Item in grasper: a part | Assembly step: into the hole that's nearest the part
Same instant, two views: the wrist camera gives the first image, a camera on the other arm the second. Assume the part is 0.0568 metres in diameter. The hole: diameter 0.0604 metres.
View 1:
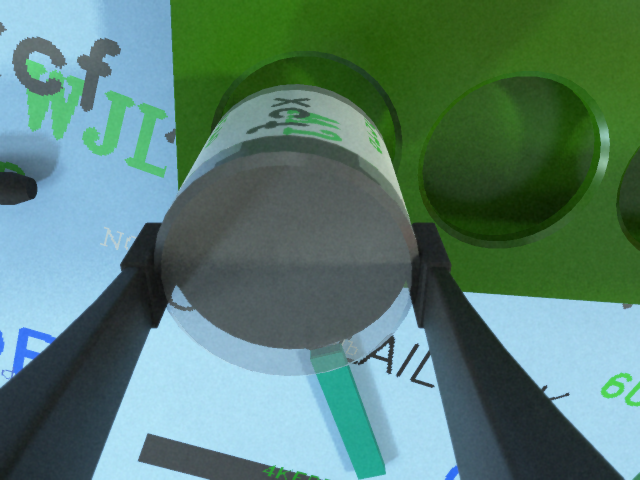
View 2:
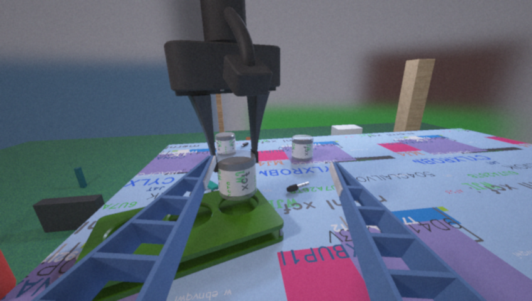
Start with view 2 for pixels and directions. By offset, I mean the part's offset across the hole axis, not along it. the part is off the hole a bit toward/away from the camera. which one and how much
away, 2 mm
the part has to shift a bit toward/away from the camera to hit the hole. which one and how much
toward, 2 mm
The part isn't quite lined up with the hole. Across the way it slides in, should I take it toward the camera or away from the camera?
toward
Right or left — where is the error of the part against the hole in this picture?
Right
